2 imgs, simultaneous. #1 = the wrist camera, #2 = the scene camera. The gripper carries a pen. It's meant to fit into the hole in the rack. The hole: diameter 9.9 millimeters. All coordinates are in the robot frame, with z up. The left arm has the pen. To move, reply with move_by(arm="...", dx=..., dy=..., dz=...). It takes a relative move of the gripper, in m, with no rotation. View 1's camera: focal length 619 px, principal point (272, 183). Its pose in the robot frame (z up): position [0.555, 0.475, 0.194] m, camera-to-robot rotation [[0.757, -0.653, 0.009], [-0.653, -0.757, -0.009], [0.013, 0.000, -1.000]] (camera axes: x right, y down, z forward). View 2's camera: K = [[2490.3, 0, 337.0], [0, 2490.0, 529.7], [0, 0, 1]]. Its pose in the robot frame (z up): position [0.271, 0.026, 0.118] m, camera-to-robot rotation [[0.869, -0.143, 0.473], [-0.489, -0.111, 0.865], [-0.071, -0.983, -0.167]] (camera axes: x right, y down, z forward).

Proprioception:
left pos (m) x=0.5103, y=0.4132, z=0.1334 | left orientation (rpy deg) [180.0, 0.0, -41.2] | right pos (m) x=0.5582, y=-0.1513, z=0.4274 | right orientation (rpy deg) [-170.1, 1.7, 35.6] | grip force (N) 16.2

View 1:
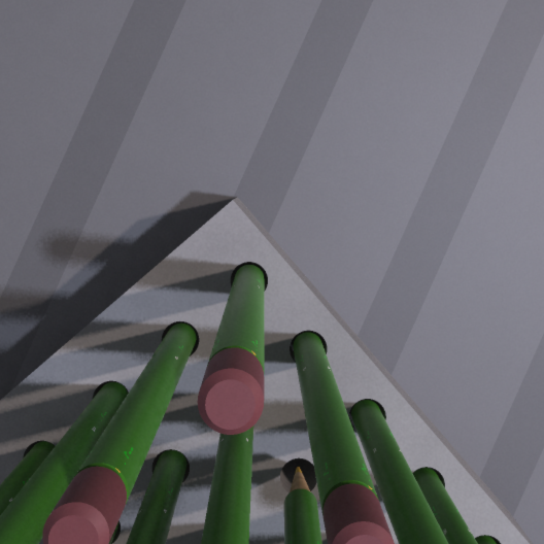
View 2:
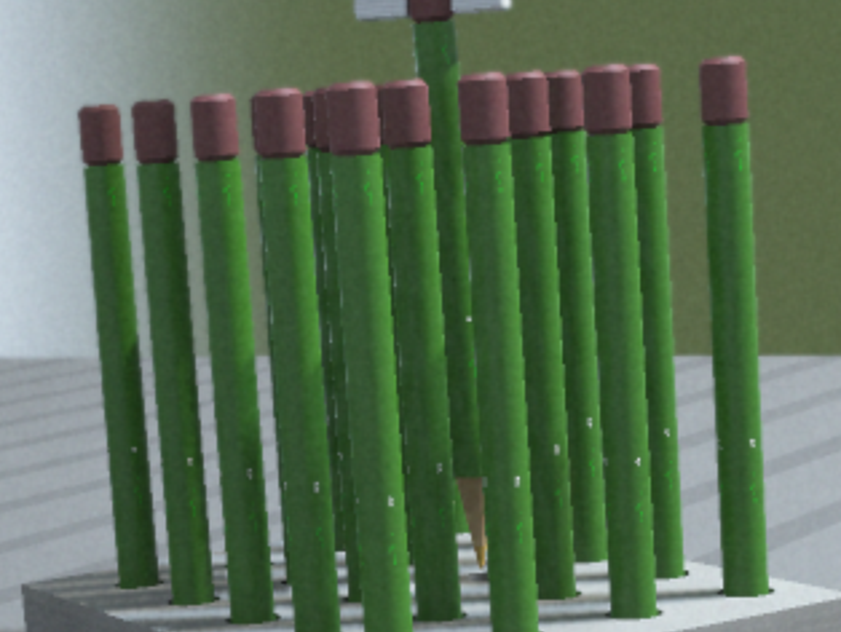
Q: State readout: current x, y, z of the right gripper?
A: x=0.5582, y=-0.1513, z=0.4274

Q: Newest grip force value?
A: 16.2 N
